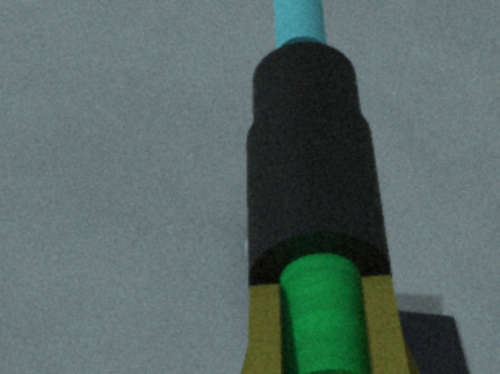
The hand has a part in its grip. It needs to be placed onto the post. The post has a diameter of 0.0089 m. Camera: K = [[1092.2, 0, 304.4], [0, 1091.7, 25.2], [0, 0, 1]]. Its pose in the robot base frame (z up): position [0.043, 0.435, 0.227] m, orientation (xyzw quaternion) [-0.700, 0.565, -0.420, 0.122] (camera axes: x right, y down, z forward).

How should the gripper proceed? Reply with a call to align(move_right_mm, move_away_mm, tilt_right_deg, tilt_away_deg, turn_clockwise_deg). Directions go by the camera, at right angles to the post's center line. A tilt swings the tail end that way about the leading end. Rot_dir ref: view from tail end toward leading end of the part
align(0.0, 0.0, 0, 0, 0)
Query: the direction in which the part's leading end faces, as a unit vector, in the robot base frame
[0.99, 0.01, -0.11]
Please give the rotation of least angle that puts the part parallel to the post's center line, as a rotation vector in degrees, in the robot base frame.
[0, 0, 0]
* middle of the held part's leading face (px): (304, 81)
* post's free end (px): (302, 56)
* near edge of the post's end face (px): (300, 36)
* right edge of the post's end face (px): (328, 54)
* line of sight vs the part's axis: 41.1°
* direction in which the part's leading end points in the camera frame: [-0.05, -0.62, 0.79]
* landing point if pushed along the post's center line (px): (302, 56)
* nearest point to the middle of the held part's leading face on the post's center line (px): (304, 81)
